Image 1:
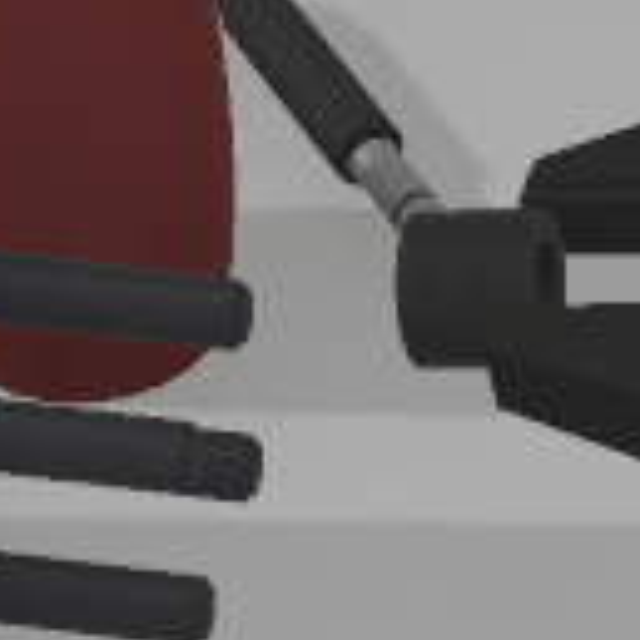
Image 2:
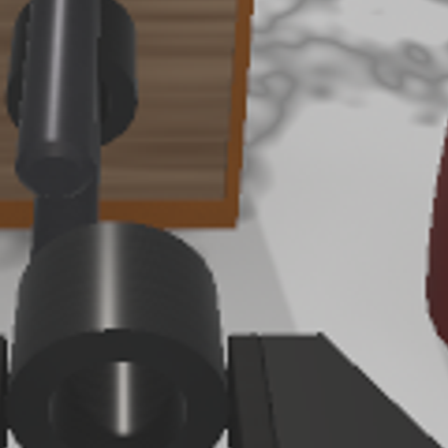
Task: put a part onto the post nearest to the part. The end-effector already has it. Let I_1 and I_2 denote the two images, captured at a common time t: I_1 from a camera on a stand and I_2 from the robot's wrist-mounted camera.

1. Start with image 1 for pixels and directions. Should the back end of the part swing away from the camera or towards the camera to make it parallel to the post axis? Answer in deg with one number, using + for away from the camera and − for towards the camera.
7
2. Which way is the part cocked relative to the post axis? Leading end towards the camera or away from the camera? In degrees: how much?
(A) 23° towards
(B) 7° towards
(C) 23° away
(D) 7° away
D
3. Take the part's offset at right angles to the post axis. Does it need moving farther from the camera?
No.
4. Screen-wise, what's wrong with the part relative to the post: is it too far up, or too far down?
It's too far up on the screen.
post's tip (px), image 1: (248, 316)
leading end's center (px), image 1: (416, 290)
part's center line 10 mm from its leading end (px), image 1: (513, 288)
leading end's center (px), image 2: (117, 300)
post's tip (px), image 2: (54, 177)
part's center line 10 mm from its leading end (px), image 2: (117, 382)
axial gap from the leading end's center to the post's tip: 16 mm
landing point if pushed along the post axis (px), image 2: (117, 168)
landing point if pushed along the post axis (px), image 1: (260, 271)
